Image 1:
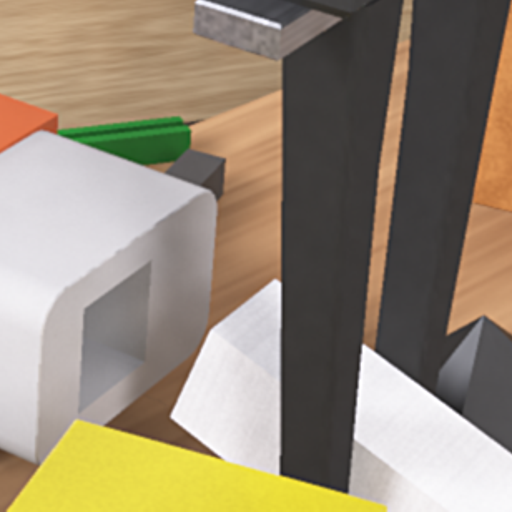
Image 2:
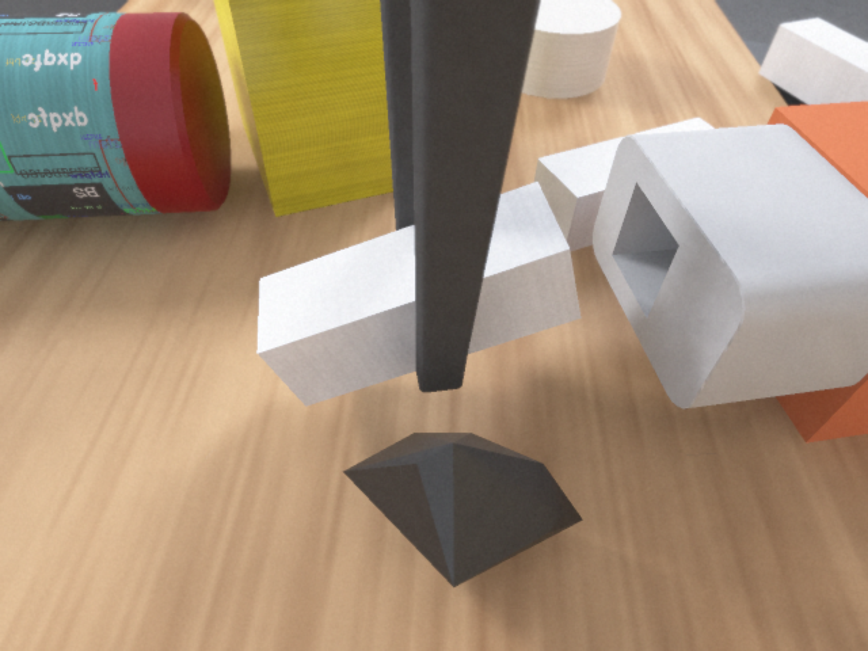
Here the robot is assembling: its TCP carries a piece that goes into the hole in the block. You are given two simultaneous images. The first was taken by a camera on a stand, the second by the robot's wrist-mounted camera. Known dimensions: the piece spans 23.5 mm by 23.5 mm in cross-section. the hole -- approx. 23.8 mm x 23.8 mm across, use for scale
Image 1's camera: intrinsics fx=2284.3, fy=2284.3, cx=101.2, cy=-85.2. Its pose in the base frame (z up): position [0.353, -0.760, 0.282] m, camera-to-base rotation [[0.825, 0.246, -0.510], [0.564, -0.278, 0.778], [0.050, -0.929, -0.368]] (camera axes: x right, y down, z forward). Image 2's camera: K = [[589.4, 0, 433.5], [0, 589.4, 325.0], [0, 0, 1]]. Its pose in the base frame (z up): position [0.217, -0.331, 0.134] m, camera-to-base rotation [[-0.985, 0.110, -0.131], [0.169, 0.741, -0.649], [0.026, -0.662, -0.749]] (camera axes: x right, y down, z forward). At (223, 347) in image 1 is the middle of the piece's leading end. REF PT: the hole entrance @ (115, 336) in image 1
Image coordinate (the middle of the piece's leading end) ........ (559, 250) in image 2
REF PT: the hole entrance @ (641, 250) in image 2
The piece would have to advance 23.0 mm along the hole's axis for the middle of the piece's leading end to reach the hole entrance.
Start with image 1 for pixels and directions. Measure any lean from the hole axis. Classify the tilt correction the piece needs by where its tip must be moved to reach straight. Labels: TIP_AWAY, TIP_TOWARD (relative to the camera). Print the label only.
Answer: TIP_AWAY

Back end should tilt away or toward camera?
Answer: toward

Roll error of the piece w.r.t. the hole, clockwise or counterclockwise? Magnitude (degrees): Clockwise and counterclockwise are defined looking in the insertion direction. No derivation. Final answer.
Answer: 0.0°

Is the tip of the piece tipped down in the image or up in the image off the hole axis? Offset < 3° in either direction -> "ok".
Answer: up

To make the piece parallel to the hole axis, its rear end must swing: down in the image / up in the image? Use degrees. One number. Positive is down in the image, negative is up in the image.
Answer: -15.0
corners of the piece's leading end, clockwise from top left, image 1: (211, 329), (275, 279), (234, 364), (170, 417)
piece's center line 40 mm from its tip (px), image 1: (391, 476)
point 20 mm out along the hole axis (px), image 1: (201, 371)
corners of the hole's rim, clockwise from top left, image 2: (636, 181), (679, 245), (646, 318), (611, 255)
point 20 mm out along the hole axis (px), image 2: (564, 258)
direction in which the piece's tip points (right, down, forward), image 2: [0.94, -0.31, -0.12]
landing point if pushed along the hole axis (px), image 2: (652, 241)
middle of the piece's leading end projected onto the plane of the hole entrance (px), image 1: (124, 307)

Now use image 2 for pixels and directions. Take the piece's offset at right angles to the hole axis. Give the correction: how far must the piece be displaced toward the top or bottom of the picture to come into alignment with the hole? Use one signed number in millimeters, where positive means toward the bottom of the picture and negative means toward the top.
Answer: +2 mm

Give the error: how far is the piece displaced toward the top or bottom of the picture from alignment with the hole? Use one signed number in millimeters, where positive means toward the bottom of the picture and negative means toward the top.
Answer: -2 mm
